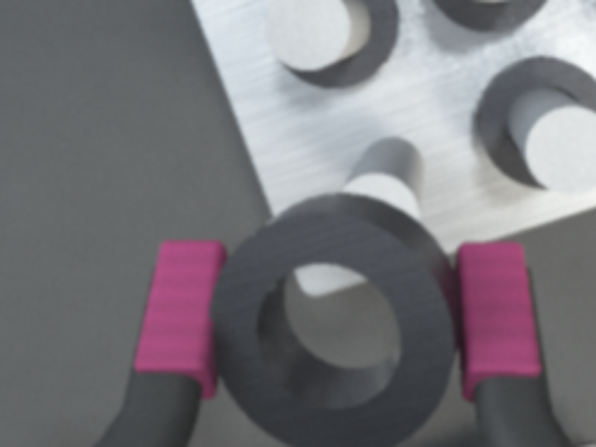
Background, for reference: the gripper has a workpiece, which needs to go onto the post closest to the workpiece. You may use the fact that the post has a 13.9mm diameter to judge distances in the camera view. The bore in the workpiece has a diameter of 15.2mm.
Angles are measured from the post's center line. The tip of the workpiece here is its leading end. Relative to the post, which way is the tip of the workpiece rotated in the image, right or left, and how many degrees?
Right, 6 degrees

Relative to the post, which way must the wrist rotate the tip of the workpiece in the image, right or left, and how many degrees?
Left, 6 degrees

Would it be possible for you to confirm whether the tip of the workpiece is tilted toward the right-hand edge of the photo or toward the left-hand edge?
It is tilted toward the right-hand edge.
